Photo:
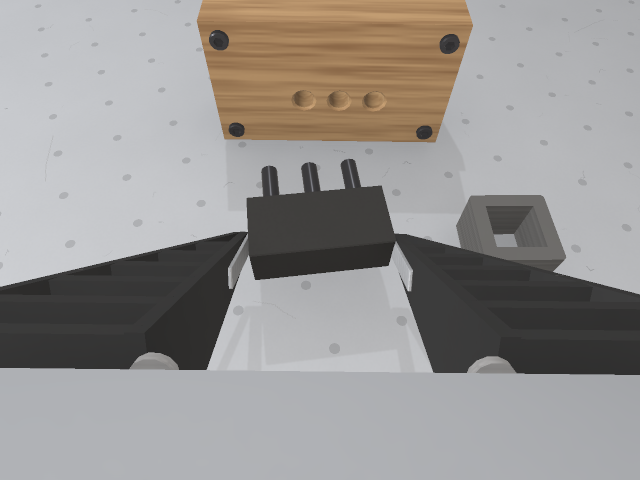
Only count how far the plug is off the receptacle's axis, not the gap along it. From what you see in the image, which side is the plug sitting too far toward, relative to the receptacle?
The left
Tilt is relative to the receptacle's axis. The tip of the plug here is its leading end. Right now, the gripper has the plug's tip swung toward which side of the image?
Left
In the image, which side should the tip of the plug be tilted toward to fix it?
Right
